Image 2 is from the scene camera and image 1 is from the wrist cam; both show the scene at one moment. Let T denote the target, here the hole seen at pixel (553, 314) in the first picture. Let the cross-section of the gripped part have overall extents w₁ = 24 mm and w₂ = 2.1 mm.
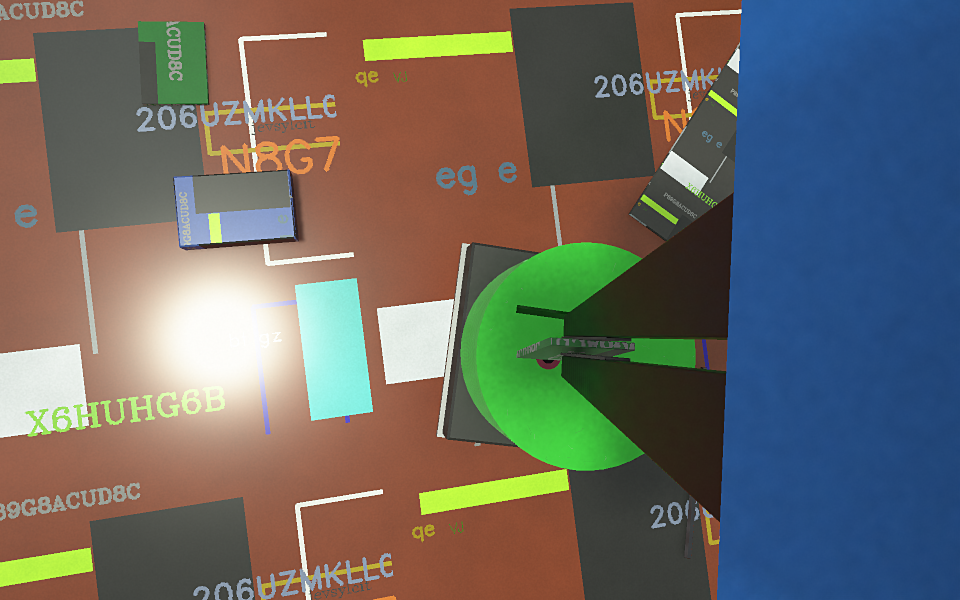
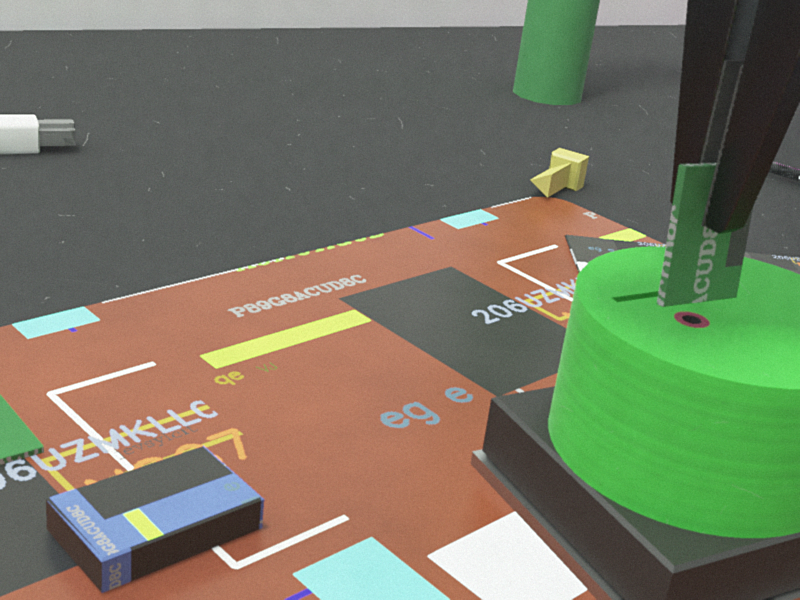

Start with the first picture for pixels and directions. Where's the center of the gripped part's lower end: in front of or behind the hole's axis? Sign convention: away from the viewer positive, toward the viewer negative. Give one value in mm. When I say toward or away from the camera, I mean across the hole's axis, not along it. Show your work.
The first picture: leading end at (553, 356), hole at (553, 314)
The second picture: leading end at (697, 301), hole at (654, 294)
Let g be the gap along the axis, d the offset away from the first picture's camera, and s the offset downward in the first picture
s ≈ 13.5 mm
In the first picture it looks -1.6 mm out along the axis: 0.27 g + 0.96 d - 0.12 s = -1.6
In the second picture it looks 0.6 mm out along the axis: 0.92 g + 0.31 d - 0.25 s = 0.6
Solving: g = 4.8 mm, d = -1.3 mm
So: -1.3
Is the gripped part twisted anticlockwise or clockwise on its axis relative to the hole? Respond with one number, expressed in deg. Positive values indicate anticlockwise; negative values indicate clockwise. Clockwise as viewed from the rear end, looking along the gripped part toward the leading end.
4
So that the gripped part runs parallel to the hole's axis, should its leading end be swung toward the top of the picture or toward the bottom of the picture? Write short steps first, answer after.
Leading end at (553, 356)
30 mm back along its center line: (590, 344)
If it were straight, that would be at (583, 360)
The difference has a component of 15.6 px toward the top of the picture
At about 3.75 px/mm, that's 15.6 / 3.75 = 4.2 mm
Its rear end leans asin(4.2 / 30) = 8° that way, so its leading end points toward the bottom of the picture
So: up
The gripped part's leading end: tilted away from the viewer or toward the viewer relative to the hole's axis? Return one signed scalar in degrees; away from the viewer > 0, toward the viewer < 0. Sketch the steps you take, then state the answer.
Leading end at (553, 356)
30 mm back along its center line: (590, 344)
If it were straight, that would be at (583, 360)
The difference has a component of 7.3 px away from the viewer
At about 3.6 px/mm, that's 7.3 / 3.6 = 2.0 mm
Its rear end leans asin(2.0 / 30) = 4° that way, so its leading end points toward the viewer
So: -4
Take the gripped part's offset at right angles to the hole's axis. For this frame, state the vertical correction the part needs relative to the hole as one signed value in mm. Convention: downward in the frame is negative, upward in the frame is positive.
+13.5 mm
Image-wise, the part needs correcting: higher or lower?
Higher
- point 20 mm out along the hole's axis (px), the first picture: (572, 311)
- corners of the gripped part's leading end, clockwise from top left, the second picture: (656, 304), (729, 295), (736, 298), (663, 307)
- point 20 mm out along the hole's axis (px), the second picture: (672, 217)
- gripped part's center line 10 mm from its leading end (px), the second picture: (704, 259)
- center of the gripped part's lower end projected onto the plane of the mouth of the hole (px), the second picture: (692, 319)
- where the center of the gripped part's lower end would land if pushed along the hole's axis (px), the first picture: (549, 356)
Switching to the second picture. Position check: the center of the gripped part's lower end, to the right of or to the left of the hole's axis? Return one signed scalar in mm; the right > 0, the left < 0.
9.9
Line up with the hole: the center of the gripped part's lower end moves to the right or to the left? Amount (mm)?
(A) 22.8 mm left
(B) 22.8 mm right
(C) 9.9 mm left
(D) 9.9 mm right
C
